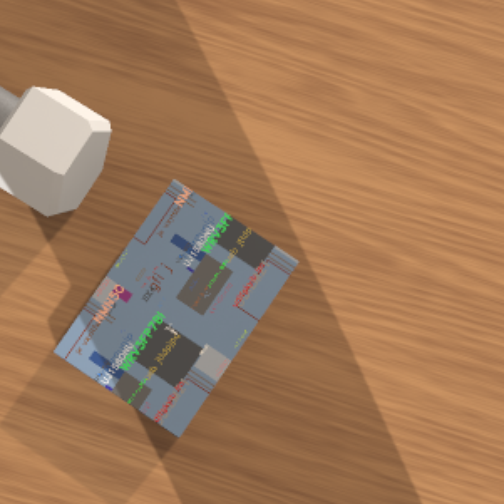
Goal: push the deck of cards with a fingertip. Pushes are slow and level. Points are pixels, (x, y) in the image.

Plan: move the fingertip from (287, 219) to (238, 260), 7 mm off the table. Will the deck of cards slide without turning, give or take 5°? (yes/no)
yes
